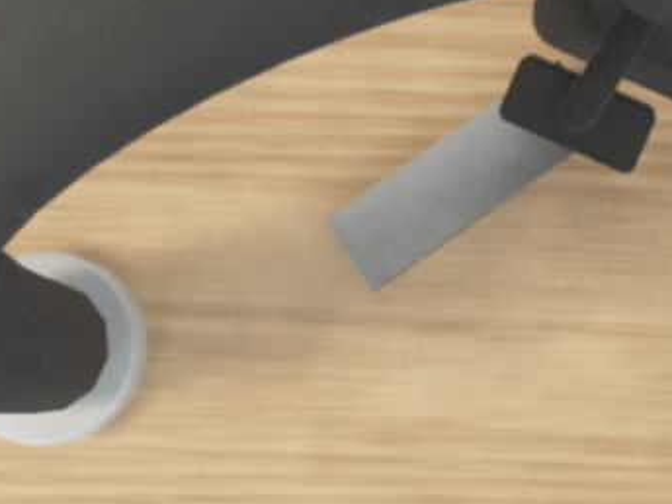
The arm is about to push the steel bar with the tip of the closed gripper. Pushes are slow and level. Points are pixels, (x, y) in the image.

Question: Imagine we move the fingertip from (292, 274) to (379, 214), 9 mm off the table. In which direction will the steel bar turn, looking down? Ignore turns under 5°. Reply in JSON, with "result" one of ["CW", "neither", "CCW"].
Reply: {"result": "neither"}
